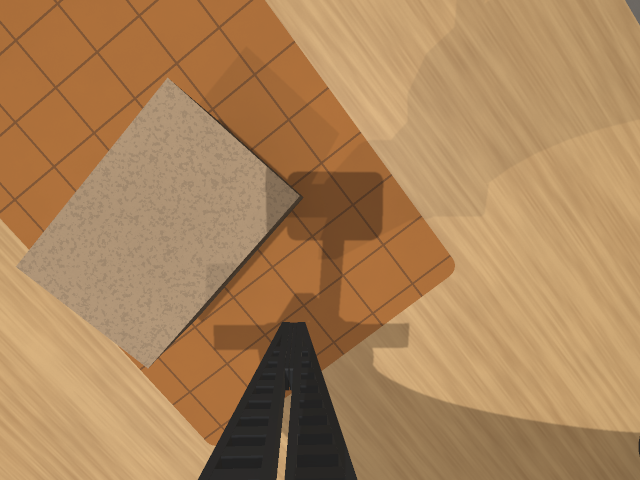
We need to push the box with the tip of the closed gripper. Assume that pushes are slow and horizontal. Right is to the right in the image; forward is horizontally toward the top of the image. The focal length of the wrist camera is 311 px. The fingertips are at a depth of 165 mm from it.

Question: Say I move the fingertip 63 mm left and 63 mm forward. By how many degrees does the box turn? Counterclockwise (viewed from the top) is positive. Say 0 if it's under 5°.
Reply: 8

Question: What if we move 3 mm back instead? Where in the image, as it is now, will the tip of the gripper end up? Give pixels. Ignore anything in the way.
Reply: [293, 335]

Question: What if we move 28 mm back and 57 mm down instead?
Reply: [298, 335]

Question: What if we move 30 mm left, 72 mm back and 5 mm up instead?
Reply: [238, 462]
